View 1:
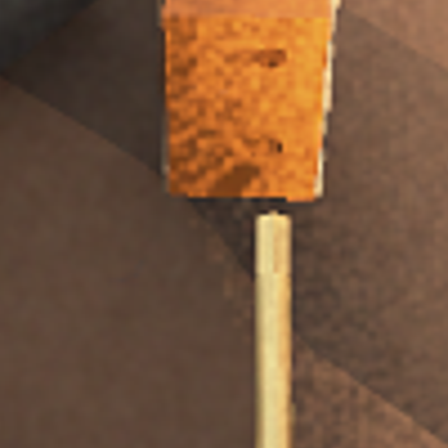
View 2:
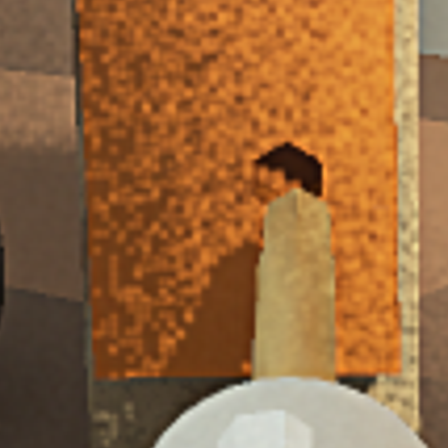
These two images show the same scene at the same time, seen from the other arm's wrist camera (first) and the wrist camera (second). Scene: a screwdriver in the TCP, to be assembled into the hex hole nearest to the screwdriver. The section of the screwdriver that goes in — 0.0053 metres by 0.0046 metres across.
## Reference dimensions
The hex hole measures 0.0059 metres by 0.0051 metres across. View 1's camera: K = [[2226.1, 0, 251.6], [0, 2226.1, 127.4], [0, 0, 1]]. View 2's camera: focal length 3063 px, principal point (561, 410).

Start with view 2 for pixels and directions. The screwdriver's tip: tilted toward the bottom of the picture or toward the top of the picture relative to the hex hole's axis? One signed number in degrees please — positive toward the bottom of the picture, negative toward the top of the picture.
-5

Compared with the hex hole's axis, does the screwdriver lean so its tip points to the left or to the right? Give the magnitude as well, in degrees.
left, 1°

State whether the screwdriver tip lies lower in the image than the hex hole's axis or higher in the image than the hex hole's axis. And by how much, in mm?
0 mm
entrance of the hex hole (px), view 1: (266, 146)
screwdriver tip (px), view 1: (272, 218)
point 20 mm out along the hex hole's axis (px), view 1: (264, 260)
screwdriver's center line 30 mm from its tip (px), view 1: (274, 406)
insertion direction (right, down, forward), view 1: [0.02, -0.85, 0.53]
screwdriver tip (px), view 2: (297, 220)
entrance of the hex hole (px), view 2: (287, 179)
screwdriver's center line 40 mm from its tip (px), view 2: (292, 439)
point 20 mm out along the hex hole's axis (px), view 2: (277, 244)
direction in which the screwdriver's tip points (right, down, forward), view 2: [-0.07, -0.38, 0.92]
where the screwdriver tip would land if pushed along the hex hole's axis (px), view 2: (303, 180)
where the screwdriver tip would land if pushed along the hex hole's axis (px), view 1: (273, 147)
